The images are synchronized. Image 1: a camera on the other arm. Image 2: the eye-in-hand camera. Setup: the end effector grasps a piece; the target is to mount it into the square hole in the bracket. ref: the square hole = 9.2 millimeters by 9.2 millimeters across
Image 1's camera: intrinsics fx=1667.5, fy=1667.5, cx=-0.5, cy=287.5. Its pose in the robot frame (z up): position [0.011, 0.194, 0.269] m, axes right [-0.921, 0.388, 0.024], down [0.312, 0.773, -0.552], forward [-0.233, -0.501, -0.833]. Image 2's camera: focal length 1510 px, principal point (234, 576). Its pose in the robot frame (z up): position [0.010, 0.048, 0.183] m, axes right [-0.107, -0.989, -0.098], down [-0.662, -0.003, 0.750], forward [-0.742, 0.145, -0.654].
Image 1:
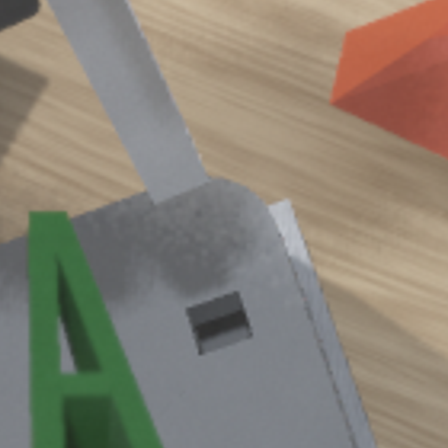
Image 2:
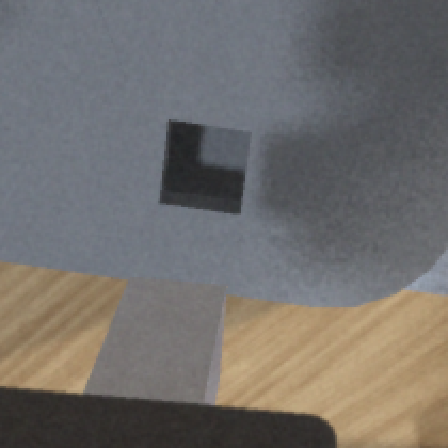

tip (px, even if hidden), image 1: (174, 172)
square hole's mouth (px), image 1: (219, 322)
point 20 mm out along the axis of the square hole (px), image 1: (188, 265)
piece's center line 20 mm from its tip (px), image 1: (135, 94)
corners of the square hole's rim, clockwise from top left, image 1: (185, 308), (238, 290), (253, 337), (199, 355)
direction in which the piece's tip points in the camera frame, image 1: [0.34, 0.46, 0.82]
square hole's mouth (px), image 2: (204, 168)
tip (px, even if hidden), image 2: (176, 325)
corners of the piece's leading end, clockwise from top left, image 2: (136, 281), (220, 289), (214, 368), (133, 361)
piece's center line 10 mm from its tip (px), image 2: (165, 363)
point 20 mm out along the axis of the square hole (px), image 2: (190, 211)
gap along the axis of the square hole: 43.1 mm
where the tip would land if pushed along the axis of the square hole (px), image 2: (209, 206)
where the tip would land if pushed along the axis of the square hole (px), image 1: (241, 308)
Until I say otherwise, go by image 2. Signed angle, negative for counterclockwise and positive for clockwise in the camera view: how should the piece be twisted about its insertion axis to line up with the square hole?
3.4°
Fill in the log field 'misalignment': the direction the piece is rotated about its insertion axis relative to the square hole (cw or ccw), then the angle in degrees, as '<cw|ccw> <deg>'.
ccw 3.4
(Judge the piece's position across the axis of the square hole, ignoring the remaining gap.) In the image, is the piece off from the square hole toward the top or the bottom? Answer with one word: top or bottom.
bottom
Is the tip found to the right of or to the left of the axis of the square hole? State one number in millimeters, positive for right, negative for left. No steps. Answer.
0.5
